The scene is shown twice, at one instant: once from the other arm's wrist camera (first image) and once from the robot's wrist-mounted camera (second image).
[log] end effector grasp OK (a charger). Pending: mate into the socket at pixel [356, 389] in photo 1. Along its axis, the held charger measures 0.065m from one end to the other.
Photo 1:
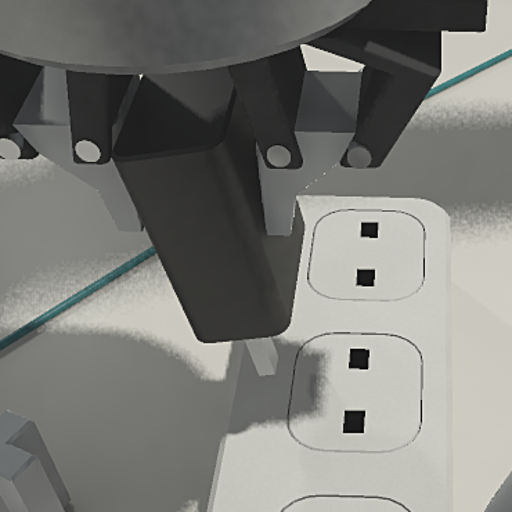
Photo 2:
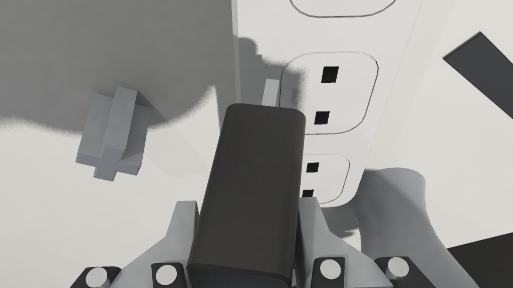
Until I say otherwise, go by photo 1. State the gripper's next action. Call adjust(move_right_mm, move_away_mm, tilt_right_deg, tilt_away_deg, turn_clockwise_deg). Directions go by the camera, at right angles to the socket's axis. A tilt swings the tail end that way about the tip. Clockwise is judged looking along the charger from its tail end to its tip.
adjust(19.4, -9.5, 10, -2, 0)

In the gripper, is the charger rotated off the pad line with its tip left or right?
Right

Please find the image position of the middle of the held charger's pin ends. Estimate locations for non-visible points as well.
(274, 336)

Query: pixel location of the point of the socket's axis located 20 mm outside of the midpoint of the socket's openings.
(354, 331)

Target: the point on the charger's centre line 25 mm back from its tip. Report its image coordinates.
(244, 256)

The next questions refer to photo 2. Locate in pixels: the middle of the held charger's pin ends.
(271, 110)

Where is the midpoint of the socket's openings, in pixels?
(325, 97)

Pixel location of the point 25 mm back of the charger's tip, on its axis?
(261, 170)

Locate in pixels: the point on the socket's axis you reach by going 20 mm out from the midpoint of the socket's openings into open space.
(334, 139)

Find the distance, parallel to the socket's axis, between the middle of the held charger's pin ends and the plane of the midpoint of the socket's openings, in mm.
12 mm

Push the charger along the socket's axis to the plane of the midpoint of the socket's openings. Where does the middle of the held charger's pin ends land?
(269, 85)

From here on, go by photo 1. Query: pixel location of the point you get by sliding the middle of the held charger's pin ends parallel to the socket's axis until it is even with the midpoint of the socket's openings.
(279, 369)
